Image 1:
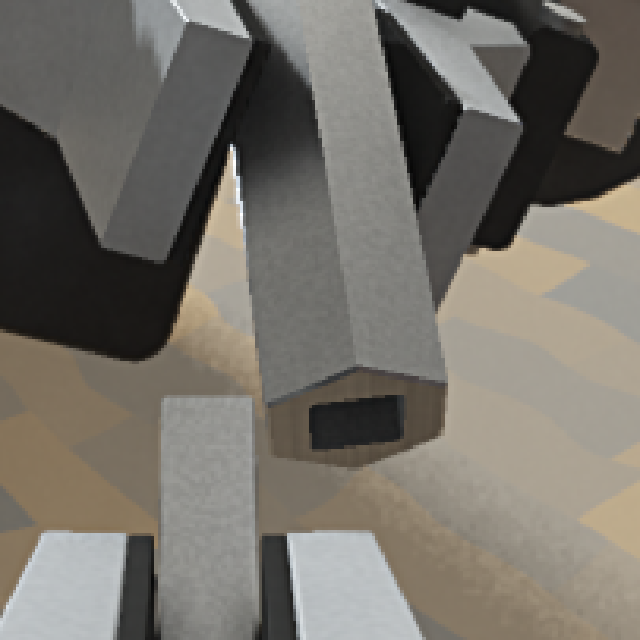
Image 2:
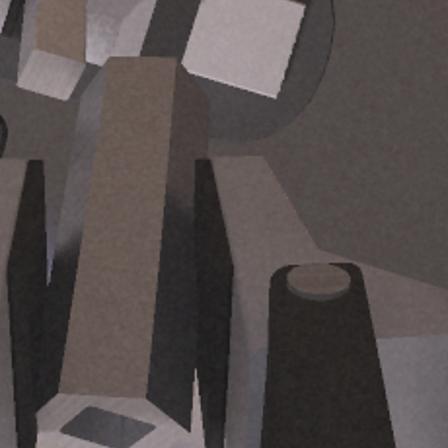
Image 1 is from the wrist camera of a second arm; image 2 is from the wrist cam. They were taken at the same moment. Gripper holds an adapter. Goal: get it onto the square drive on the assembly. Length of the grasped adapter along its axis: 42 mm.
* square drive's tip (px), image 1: (207, 423)
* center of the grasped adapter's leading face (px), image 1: (357, 423)
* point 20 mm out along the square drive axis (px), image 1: (207, 205)
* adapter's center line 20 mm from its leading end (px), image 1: (322, 200)
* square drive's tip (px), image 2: (50, 75)
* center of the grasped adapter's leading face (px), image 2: (145, 95)
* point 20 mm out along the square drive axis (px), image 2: (42, 210)
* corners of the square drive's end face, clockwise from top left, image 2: (34, 48), (86, 64), (67, 101), (15, 86)
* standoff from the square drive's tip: 1.8 mm
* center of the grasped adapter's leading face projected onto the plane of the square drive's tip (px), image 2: (145, 84)
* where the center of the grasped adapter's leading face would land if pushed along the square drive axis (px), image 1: (358, 445)

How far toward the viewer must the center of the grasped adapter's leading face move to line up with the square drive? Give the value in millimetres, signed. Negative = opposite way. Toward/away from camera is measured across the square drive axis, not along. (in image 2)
1.2

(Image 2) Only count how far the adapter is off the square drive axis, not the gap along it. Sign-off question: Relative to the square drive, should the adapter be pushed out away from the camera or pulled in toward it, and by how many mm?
In toward the camera, 1.2 mm

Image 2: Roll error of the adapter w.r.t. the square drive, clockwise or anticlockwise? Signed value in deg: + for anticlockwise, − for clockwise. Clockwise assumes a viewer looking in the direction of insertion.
-4

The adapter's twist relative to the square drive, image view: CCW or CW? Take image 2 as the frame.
CW

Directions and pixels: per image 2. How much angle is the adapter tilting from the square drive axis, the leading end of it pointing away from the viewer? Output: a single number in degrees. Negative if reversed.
-2

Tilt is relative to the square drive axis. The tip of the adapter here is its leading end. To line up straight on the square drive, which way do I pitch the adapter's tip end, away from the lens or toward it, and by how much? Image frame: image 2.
Away from the lens, 2°

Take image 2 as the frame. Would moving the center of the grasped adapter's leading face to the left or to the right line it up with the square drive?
left
